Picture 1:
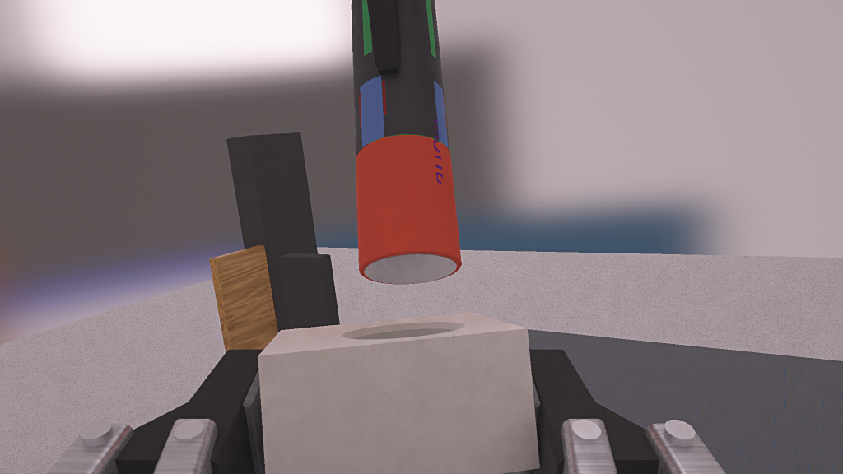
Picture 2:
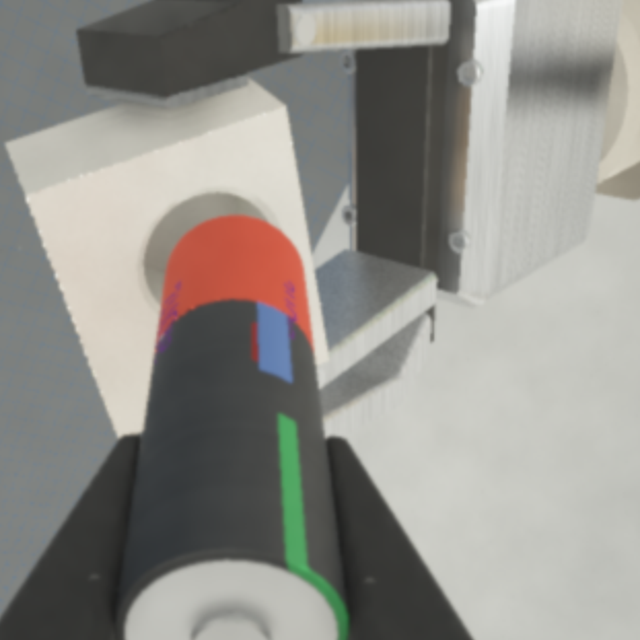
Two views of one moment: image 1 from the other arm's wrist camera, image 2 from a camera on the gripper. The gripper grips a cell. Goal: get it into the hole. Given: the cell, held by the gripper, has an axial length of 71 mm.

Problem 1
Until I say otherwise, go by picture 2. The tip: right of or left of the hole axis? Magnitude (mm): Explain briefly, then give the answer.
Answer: Tip at (235, 280), hole at (212, 262)
Gap along the axis ≈ 11.9 mm
Pushed straight in, it lands at (211, 249)
Its miss has a component of 0.7 px left
Scale that way ≈ 5.99 px/mm
Offset = 0.7 / 5.99 = 0.1 mm
Answer: 0.1 mm left

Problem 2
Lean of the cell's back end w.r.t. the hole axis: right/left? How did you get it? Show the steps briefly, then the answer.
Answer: Tip at (235, 280)
50 mm back along its center line: (232, 494)
If it were straight, that would be at (380, 474)
The difference has a component of 141.0 px left
At about 8.83 px/mm, that's 141.0 / 8.83 = 16.0 mm
Its back end leans asin(16.0 / 50) = 19° that way, so its tip points right
Answer: left

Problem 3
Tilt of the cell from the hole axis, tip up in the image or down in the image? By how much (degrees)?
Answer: 1° up

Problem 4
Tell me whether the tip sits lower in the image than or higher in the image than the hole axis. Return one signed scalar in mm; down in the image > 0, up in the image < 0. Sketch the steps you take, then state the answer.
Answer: Tip at (235, 280), hole at (212, 262)
Gap along the axis ≈ 11.9 mm
Pushed straight in, it lands at (211, 249)
Its miss has a component of 13.4 px up in the image
Scale that way ≈ 5.82 px/mm
Offset = 13.4 / 5.82 = 2.3 mm
Answer: -2.3
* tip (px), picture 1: (410, 270)
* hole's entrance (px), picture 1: (403, 329)
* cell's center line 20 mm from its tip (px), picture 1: (404, 183)
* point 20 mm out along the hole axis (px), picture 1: (396, 231)
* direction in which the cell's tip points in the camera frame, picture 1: [0.07, 0.93, -0.37]
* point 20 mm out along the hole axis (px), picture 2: (253, 318)
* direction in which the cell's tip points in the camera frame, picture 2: [0.01, -0.62, 0.79]
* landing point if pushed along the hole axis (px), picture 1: (415, 328)
